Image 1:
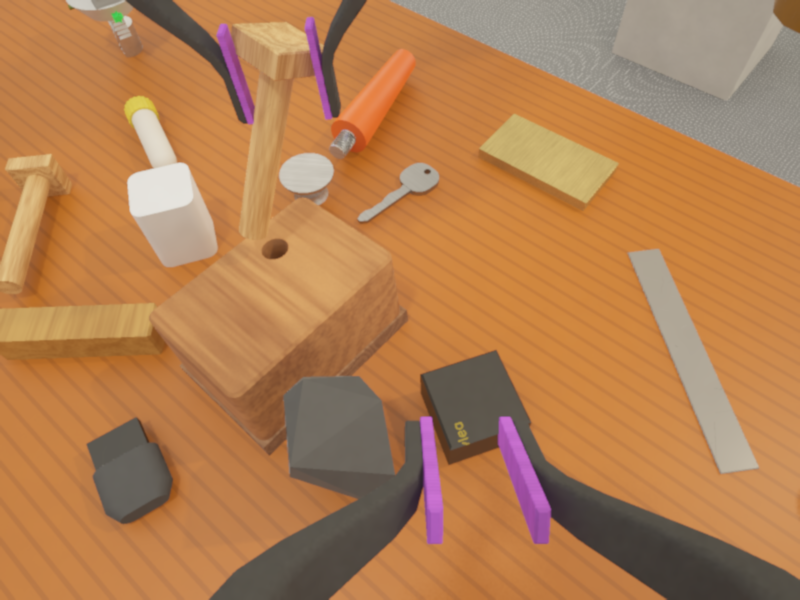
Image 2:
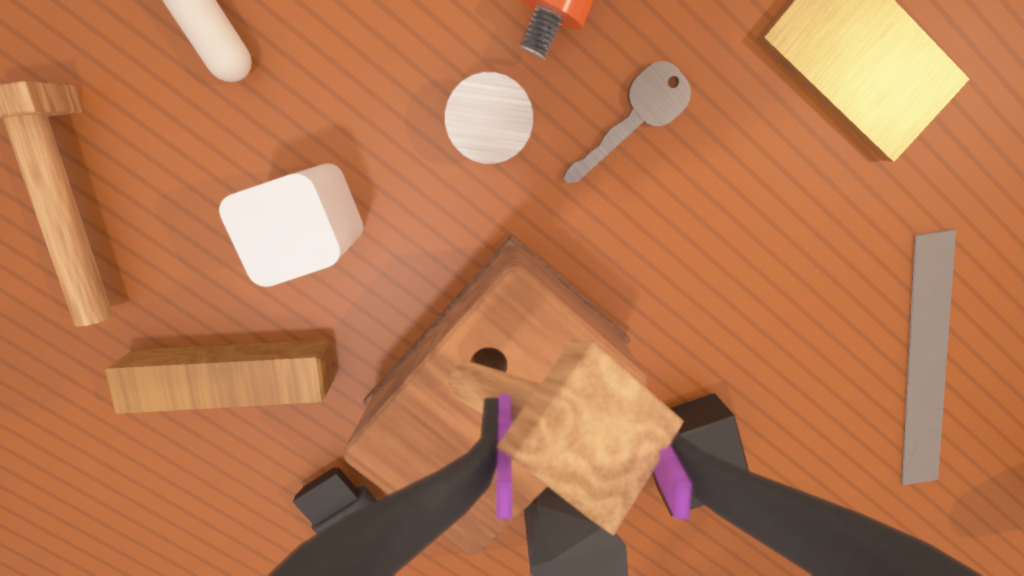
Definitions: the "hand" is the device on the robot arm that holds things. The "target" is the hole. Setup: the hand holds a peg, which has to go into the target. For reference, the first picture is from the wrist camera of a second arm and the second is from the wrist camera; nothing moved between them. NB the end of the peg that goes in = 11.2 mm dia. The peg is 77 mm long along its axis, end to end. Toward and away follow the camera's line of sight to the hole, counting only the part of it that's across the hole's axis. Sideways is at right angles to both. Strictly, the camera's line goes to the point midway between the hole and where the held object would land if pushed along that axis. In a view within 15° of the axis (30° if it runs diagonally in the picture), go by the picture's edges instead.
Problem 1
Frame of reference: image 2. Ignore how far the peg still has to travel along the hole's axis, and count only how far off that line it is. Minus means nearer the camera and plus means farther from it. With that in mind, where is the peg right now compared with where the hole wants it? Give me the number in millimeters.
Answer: +1.3 mm
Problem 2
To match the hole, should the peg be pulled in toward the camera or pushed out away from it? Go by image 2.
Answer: Pulled in
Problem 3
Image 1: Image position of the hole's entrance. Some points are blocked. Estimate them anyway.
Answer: (275, 248)
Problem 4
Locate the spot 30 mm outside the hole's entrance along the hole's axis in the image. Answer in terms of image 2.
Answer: (485, 407)
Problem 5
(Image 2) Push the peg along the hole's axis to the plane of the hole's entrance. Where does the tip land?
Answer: (470, 366)
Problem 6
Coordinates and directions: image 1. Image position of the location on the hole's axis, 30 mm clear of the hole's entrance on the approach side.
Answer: (254, 196)
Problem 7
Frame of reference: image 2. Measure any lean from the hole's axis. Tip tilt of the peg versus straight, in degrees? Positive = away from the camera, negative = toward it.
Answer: +18°
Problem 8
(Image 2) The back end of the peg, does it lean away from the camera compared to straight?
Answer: No
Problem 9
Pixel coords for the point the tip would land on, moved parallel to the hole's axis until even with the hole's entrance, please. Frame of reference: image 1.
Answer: (261, 250)
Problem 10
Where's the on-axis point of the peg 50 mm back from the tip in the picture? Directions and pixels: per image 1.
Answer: (271, 114)
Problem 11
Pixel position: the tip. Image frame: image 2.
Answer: (467, 382)
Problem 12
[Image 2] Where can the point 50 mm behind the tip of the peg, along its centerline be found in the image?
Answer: (538, 411)
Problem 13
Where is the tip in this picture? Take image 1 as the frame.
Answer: (253, 231)
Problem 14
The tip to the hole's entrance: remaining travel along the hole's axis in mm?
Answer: 11.8 mm
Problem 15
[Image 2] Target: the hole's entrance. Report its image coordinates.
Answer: (488, 365)
